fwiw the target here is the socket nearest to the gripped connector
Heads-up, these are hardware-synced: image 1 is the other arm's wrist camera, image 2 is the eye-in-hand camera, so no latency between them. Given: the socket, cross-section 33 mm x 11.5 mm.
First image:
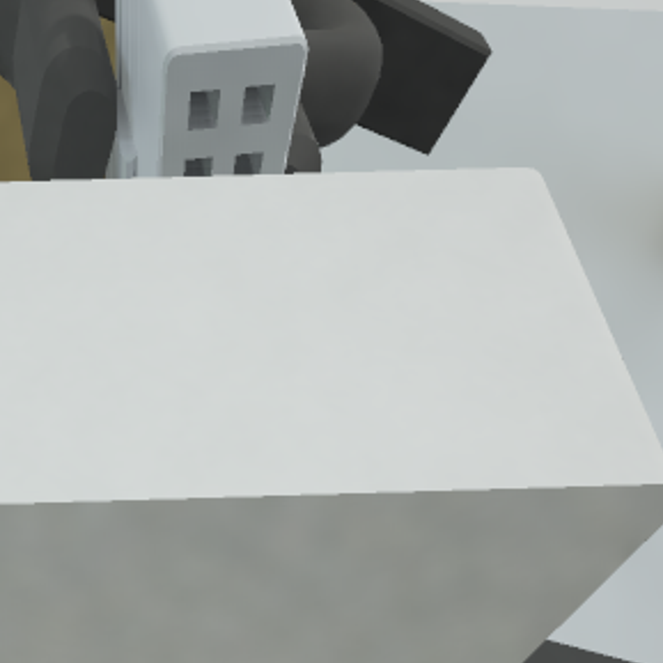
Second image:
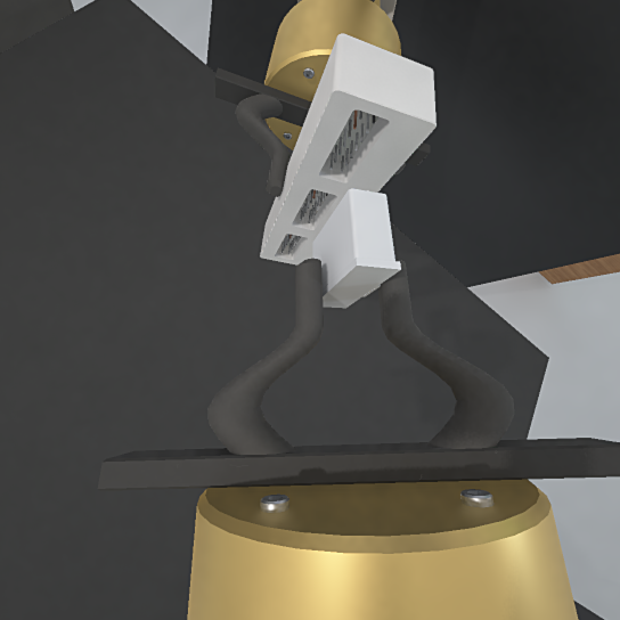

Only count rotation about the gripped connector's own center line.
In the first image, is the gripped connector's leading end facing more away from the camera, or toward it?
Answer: toward
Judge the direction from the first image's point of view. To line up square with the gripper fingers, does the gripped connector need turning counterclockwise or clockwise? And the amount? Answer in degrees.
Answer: 20° clockwise
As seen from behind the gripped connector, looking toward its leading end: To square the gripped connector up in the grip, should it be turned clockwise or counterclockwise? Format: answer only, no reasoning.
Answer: counterclockwise
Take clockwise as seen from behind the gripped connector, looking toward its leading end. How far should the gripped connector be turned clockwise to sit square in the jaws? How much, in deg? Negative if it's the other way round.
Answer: -20
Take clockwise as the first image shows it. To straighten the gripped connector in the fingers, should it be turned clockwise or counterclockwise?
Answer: clockwise
